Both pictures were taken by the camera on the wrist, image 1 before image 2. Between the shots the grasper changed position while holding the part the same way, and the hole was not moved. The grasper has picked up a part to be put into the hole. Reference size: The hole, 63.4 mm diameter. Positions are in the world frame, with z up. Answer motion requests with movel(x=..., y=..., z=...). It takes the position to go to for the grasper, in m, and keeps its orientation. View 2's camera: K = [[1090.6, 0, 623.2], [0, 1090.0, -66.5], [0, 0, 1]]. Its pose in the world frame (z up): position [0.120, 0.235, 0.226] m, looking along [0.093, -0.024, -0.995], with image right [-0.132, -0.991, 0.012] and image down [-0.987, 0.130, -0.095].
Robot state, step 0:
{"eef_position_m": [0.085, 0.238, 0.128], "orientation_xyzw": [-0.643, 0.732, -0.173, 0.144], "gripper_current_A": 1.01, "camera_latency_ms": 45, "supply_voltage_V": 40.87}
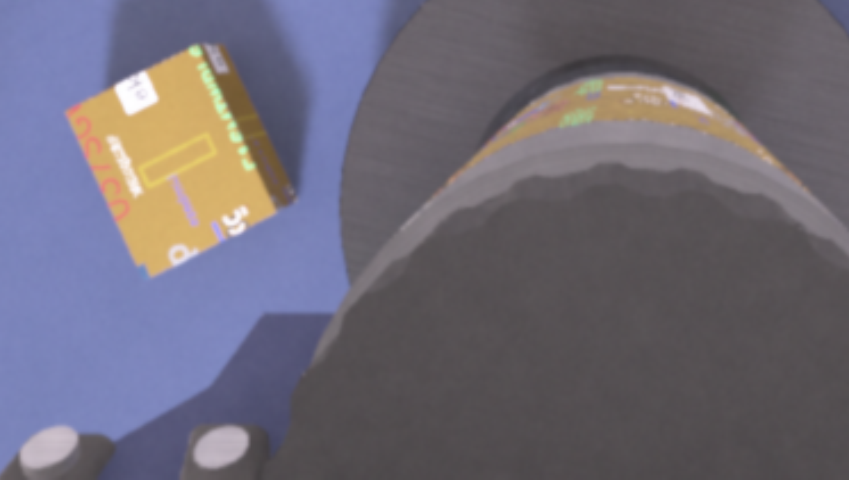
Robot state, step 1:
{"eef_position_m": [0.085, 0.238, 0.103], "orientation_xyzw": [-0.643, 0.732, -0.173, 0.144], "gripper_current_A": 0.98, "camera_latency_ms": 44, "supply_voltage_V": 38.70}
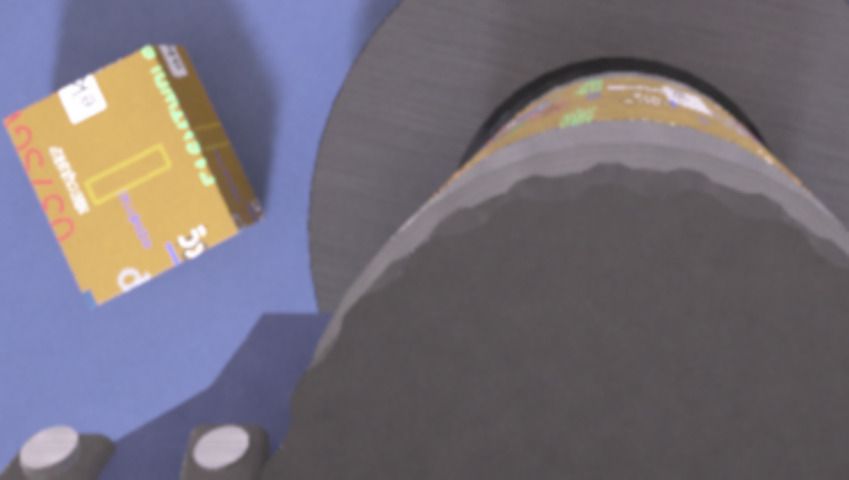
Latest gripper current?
0.98 A

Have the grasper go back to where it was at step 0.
movel(x=0.085, y=0.238, z=0.128)
